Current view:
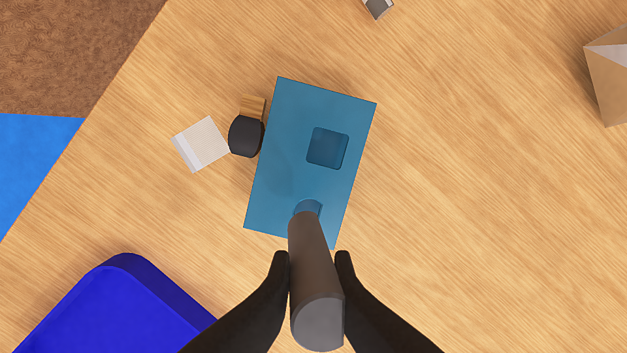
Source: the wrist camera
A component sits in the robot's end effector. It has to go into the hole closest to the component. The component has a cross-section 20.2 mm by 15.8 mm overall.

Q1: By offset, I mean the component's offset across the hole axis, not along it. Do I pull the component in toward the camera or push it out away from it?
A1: Push it out away from the camera, 1.2 mm.
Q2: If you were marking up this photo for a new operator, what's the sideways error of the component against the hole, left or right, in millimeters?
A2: Left, 1.5 mm
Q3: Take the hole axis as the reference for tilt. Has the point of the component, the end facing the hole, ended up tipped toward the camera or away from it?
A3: Toward the camera
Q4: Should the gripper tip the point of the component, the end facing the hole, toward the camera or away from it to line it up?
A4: Away from it
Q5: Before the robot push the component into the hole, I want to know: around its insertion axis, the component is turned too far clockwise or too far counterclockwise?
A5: Too far counterclockwise
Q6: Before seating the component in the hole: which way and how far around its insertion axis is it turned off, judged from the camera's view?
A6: counterclockwise 15°
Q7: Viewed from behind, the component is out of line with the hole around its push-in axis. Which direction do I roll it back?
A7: Clockwise
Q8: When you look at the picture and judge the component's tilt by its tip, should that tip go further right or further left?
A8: The tip should go further right.
